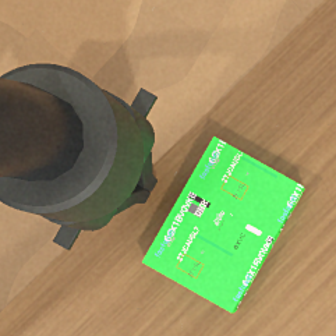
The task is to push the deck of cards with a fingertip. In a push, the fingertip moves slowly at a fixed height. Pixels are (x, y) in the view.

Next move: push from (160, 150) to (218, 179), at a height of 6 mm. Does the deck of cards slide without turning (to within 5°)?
No.
